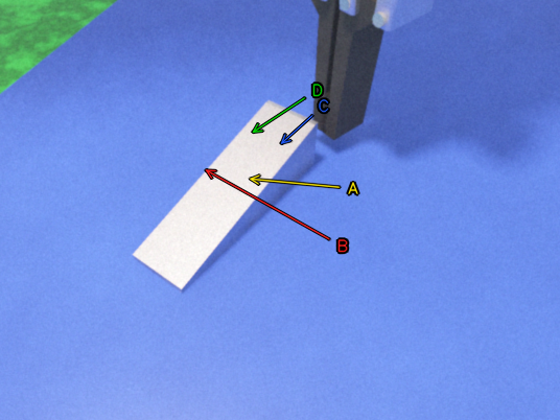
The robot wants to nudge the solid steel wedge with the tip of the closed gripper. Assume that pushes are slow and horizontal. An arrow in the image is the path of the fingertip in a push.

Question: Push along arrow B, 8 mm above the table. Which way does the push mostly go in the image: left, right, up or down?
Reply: left

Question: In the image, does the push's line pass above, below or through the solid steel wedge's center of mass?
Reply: Below it

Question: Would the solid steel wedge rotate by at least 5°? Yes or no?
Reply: Yes
